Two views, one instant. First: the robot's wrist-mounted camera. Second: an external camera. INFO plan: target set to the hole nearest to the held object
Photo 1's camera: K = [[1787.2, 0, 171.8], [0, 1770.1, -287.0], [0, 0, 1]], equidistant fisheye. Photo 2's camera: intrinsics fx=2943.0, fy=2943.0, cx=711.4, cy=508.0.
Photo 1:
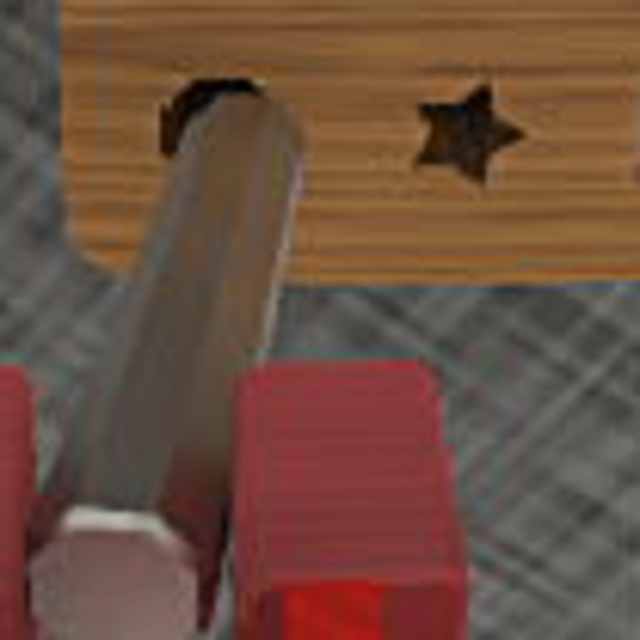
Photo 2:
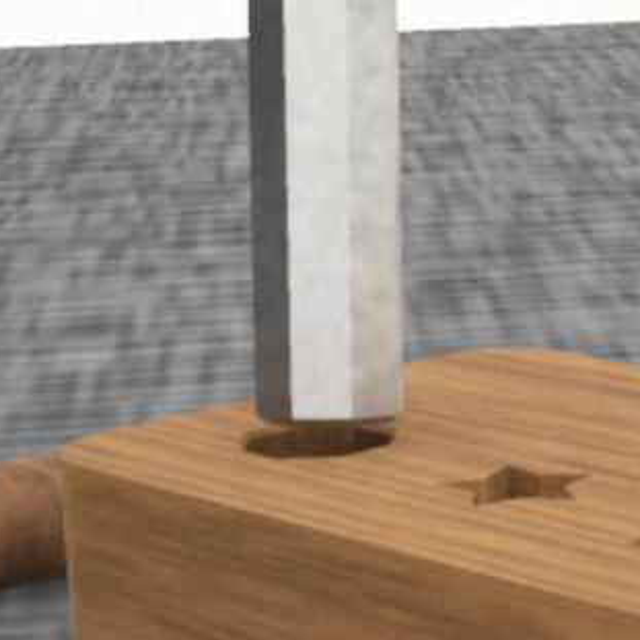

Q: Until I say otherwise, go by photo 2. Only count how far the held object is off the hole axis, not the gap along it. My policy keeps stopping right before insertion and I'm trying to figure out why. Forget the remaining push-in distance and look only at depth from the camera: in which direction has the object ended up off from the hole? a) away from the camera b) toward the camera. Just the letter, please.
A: b
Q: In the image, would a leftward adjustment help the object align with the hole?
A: Yes
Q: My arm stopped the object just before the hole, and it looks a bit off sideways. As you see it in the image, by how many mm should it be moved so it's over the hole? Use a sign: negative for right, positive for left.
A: +1.0 mm
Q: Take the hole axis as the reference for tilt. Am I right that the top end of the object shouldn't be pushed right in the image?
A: Yes
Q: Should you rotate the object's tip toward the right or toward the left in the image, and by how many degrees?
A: Toward the right, 2°
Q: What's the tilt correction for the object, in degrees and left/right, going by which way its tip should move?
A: 2° right
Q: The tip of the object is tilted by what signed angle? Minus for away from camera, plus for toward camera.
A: +7°
